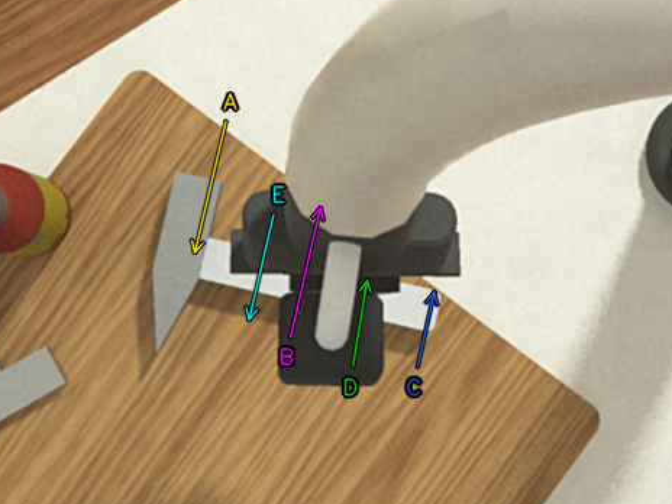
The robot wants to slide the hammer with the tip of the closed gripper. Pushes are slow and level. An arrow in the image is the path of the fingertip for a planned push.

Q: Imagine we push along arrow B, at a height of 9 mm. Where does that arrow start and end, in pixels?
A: From (290, 337) to (320, 207)

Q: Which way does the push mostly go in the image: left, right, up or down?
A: up

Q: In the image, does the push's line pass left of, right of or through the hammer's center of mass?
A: Right of it

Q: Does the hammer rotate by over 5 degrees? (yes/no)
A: yes
